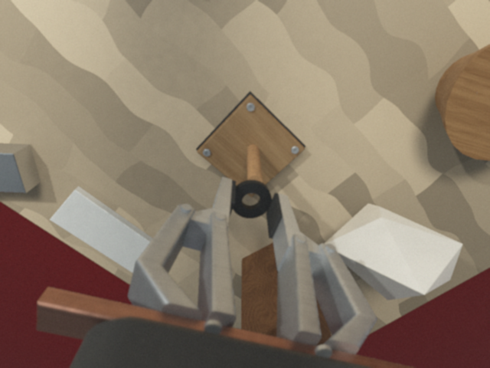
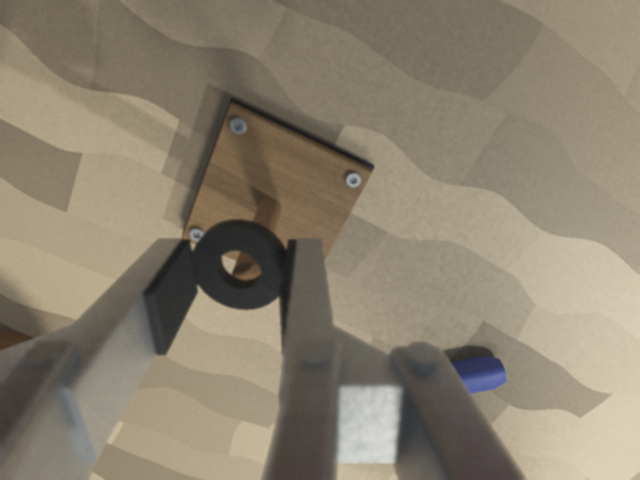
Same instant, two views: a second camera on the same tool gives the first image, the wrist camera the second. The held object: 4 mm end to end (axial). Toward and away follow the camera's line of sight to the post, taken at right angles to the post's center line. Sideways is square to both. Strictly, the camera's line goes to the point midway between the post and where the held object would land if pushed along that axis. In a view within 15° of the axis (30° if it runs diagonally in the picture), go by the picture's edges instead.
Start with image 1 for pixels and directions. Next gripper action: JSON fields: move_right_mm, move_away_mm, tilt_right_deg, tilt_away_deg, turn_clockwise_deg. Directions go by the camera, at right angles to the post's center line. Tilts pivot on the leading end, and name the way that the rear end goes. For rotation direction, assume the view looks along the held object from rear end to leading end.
{"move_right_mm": 3.1, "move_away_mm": -7.2, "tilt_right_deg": -5, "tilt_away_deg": 0, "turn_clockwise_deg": 0}
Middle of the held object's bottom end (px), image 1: [250, 197]
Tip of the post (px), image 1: [255, 182]
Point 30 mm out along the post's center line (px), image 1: [256, 209]
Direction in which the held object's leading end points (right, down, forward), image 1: [-0.09, -0.45, 0.89]
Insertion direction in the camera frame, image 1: [0.00, -0.46, 0.89]
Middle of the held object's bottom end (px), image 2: [243, 261]
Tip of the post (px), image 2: [248, 277]
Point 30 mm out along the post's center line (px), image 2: [224, 352]
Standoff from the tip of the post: 5 mm
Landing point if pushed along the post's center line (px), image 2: [246, 252]
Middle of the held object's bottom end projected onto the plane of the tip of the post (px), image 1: [250, 193]
